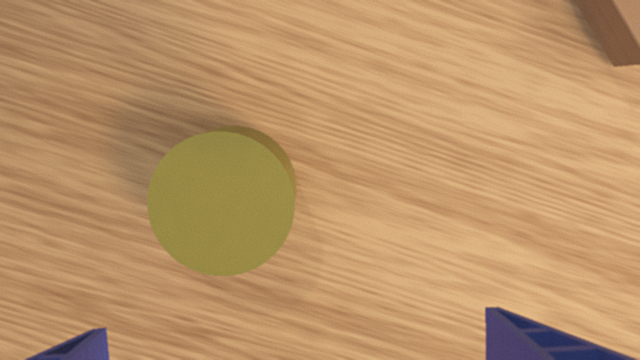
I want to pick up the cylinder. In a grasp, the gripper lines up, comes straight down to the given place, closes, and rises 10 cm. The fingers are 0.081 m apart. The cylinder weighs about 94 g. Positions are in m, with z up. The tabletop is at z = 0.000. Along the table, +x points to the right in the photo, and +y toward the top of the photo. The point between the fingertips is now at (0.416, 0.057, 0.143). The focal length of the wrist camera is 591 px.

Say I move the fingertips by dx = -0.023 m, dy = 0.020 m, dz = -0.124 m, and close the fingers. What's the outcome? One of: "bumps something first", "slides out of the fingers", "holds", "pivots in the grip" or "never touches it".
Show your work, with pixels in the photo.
Open fingertips: (149, 185) and (343, 175)
Their height above the table: 0.019 m
Way in: clear.
The fingers overlap it by 0.024 m from their tips.
Width at the pads: 0.055 m
Once gripped, the pads press on it head-on.
Weight: about 94 g
Center of mass: (228, 195), 0.006 m horizontally from the middle of where it's gripped
The pads can hold that.
Answer: holds

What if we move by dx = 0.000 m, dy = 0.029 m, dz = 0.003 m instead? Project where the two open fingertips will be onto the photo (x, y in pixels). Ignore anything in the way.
(97, 236) and (496, 215)

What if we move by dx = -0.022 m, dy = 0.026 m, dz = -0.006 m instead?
(9, 239) and (380, 219)

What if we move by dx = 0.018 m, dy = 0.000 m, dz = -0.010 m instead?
(200, 343) and (547, 324)
